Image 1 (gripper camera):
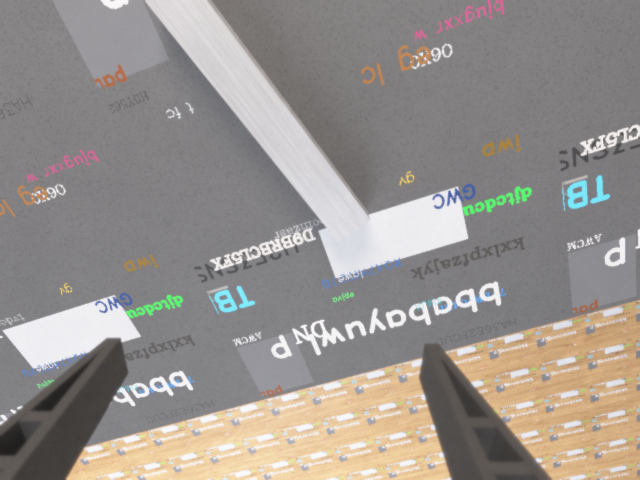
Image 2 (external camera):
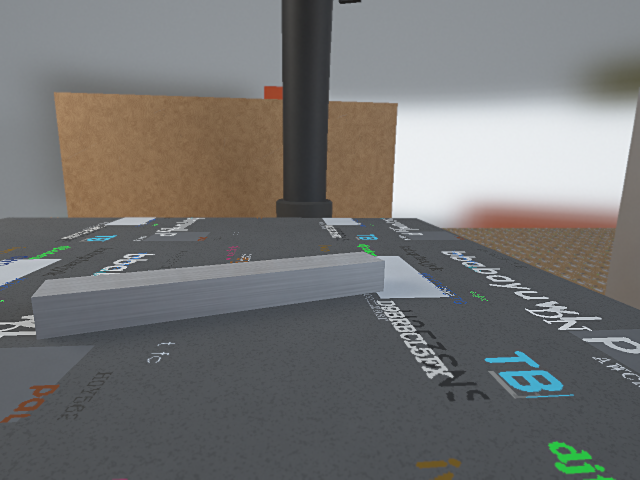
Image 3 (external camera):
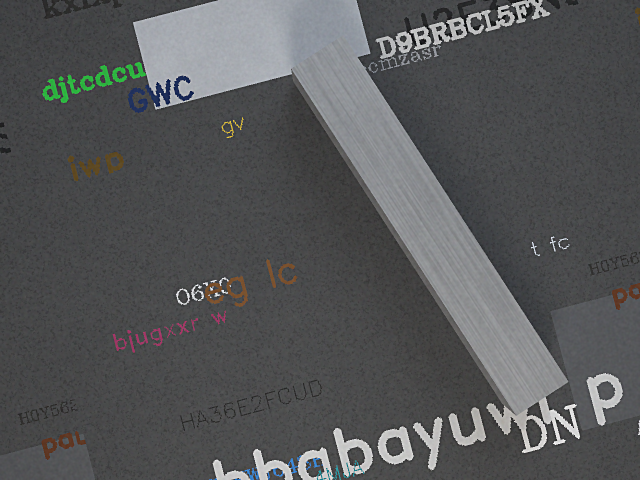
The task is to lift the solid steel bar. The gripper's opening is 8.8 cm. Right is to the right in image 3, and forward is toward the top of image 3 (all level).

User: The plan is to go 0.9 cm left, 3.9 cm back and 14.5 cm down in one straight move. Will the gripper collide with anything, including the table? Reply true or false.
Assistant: false
